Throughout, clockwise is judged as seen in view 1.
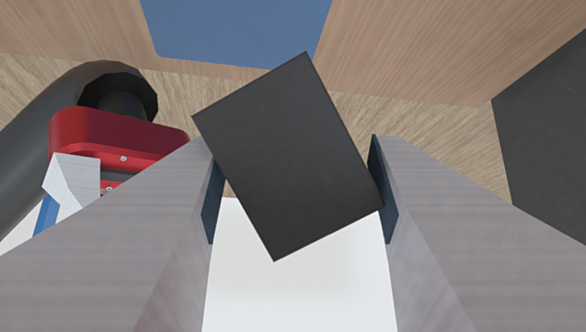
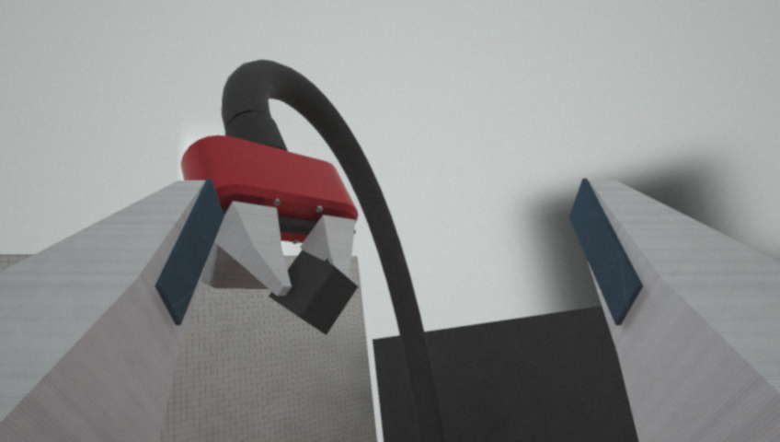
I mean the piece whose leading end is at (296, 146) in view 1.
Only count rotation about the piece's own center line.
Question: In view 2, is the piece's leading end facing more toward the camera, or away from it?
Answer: Toward
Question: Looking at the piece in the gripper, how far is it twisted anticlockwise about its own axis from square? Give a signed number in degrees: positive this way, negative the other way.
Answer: 28
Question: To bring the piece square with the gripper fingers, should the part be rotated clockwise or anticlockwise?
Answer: Clockwise
